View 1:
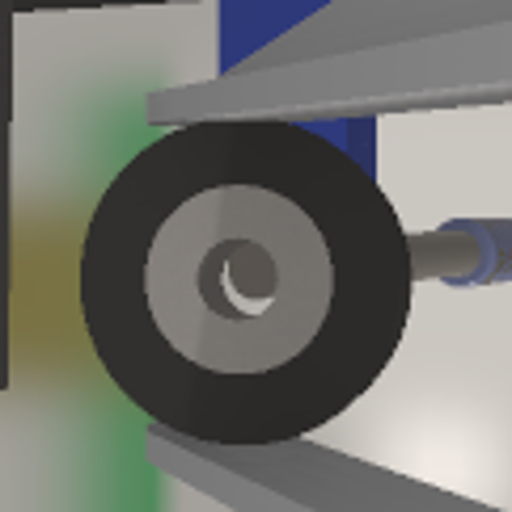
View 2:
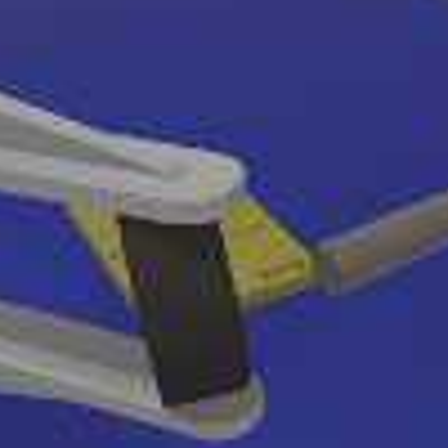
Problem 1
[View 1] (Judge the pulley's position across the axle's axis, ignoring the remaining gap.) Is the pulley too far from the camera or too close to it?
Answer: Too close to the camera, by 7.4 mm.
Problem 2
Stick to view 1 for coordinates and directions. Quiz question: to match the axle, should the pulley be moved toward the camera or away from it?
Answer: Away from it
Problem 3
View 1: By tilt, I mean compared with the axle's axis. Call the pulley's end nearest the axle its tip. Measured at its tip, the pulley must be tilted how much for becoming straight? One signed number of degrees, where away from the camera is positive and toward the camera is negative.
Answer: -21°
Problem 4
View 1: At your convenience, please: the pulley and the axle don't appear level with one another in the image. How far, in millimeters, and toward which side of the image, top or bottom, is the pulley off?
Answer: Toward the bottom, 1.1 mm
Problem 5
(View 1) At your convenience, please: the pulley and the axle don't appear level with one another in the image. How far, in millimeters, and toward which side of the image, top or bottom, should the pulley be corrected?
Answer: Toward the top, 1.1 mm
